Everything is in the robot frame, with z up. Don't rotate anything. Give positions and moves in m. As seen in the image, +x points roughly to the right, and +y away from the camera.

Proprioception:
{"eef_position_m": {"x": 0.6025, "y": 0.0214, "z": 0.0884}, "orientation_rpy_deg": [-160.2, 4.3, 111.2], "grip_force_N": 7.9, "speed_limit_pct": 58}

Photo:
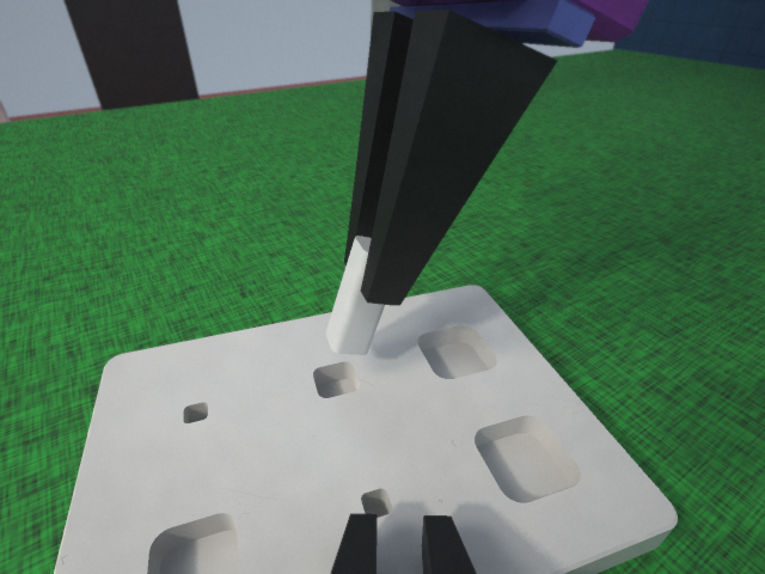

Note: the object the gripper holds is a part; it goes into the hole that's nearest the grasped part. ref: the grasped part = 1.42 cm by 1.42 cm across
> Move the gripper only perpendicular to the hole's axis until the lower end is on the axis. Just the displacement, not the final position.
{"x": -0.0040, "y": -0.0048, "z": 0.0000}
